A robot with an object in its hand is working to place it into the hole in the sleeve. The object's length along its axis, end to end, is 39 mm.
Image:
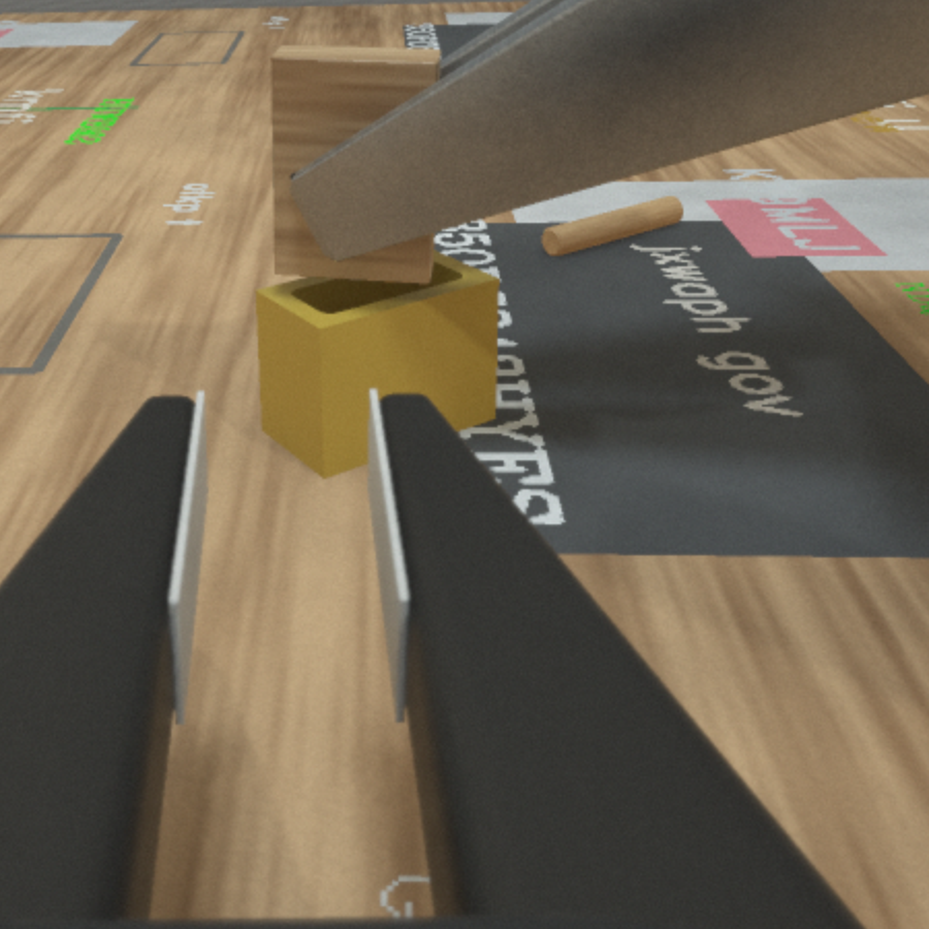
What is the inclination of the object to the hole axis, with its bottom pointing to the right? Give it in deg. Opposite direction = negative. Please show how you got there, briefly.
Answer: Bottom at (354, 268)
30 mm back along its center line: (356, 103)
If it were straight, that would be at (351, 102)
The difference has a component of 4.5 px to the right
At about 5.96 px/mm, that's 4.5 / 5.96 = 0.8 mm
Its top leans asin(0.8 / 30) = 2° that way, so its bottom points to the left
=> -2
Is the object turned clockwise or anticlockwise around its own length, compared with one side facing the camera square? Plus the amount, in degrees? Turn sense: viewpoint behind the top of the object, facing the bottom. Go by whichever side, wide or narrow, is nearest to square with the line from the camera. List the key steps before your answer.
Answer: Across its bottom, its midline runs from (278, 264) to (431, 273)
Square to the camera, that would run from (277, 267) to (431, 269)
So it's rolled about 7° clockwise
=> clockwise, 7°
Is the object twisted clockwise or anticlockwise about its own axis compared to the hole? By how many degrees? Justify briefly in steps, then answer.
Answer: Across its bottom, its midline runs from (278, 264) to (431, 273)
Matched to the hole, that would run from (288, 285) to (416, 252)
So it's rolled about 42° clockwise
=> clockwise, 42°
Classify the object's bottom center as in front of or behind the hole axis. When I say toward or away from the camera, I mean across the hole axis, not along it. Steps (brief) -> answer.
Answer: Bottom at (354, 268), hole at (377, 284)
Gap along the axis ≈ 4.1 mm
Pushed straight in, it lands at (354, 290)
Its miss has a component of 5.6 px toward the viewer
Scale that way ≈ 2.07 px/mm
Offset = 5.6 / 2.07 = 2.7 mm
=> in front
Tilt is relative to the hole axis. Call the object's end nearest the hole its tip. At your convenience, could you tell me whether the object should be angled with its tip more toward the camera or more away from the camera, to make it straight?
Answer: Toward
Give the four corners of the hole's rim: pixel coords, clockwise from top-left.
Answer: (285, 291), (422, 256), (468, 276), (326, 315)
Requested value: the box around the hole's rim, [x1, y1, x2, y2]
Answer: [285, 256, 468, 315]
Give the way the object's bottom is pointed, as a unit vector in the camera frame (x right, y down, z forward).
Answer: [0.01, 0.93, 0.36]
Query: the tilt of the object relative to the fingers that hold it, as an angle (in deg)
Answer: 62°
